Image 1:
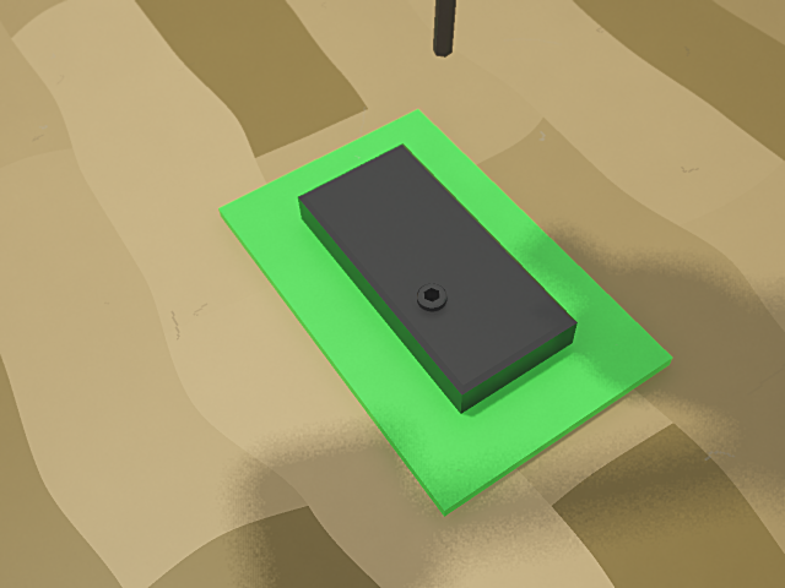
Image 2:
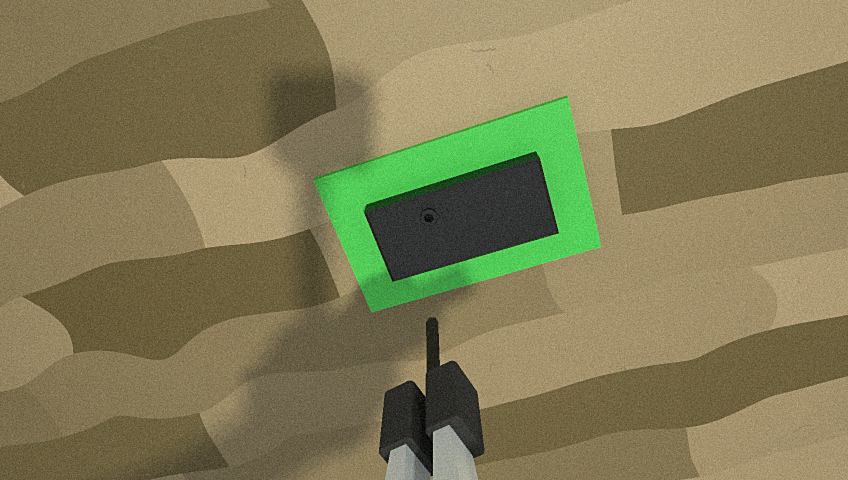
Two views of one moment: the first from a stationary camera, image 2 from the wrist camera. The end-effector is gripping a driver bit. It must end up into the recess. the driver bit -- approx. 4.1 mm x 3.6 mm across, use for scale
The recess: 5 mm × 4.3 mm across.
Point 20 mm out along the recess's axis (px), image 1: (432, 251)
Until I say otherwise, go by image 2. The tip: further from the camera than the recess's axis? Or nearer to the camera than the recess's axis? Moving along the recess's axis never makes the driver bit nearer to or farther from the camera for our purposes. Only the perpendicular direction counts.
Further
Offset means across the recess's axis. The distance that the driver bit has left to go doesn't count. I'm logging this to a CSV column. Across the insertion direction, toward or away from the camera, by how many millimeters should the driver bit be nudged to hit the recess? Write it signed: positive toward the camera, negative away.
2.3
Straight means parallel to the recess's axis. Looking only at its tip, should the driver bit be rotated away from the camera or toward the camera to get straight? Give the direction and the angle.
Away from the camera, 2.6°
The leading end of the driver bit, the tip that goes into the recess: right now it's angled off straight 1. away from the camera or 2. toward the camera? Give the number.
2
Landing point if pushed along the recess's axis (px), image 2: (430, 222)
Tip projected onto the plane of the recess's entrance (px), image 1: (438, 290)
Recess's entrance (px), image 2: (428, 218)
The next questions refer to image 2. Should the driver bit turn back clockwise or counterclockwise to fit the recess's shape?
clockwise
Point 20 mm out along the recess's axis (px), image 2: (428, 235)
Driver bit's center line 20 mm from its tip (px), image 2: (433, 359)
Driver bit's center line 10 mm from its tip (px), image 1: (445, 10)
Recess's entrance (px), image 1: (431, 294)
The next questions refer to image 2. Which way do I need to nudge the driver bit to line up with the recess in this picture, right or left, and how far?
Left, 0.9 mm
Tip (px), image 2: (432, 321)
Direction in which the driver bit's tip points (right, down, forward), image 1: [-0.01, 0.59, 0.81]
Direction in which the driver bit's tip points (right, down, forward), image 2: [0.00, -0.47, 0.88]
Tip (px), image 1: (442, 52)
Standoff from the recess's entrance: 84.6 mm
